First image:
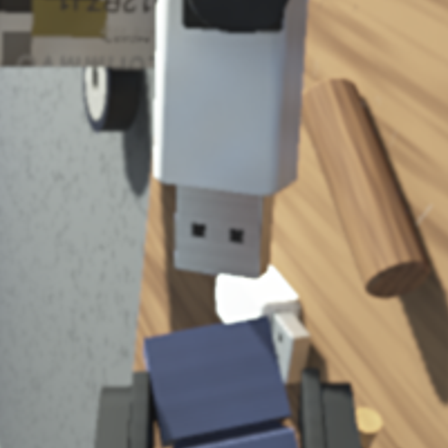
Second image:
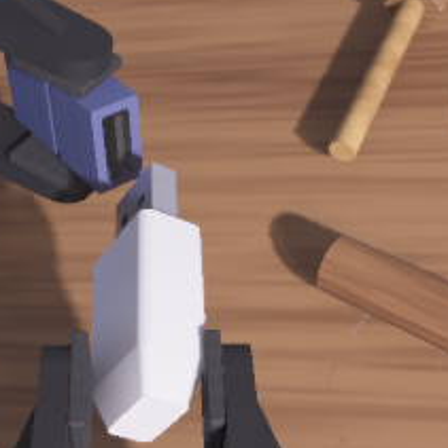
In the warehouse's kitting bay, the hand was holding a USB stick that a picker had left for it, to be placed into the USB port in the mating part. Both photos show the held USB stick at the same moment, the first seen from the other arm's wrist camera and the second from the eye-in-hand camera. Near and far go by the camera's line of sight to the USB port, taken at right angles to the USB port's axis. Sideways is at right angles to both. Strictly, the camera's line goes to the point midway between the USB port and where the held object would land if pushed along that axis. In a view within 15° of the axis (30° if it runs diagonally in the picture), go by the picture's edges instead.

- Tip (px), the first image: (222,270)
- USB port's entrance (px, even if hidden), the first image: (204,333)
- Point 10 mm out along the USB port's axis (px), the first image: (189,261)
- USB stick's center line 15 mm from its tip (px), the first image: (227,159)
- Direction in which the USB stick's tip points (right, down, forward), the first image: [-0.05, 0.96, 0.27]
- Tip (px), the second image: (145,188)
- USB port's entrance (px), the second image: (118,145)
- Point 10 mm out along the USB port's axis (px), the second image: (153,174)
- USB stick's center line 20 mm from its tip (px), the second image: (145,289)
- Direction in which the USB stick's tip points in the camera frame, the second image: [-0.02, -0.77, 0.64]
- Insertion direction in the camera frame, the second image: [-0.57, -0.51, 0.64]
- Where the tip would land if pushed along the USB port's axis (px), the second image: (118,166)
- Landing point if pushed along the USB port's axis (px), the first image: (234,327)

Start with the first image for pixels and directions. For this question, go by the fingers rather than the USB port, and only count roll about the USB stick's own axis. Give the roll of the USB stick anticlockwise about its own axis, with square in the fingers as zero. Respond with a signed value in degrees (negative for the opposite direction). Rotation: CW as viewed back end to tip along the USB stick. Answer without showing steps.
-29

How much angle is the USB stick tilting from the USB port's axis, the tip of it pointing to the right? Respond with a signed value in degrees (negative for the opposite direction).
-13

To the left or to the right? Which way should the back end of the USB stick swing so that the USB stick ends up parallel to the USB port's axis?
Left

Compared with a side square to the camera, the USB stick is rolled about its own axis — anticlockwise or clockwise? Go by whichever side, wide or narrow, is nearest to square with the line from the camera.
Clockwise

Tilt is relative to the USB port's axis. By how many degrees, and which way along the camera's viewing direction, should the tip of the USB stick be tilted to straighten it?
33° toward the camera

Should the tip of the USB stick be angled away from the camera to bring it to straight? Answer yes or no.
no

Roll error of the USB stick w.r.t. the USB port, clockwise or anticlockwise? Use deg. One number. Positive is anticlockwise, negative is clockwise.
-30

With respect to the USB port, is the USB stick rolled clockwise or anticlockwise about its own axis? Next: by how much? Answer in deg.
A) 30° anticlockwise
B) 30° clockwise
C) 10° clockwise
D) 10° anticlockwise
B

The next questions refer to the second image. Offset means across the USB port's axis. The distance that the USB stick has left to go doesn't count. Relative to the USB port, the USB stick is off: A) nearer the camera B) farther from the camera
B
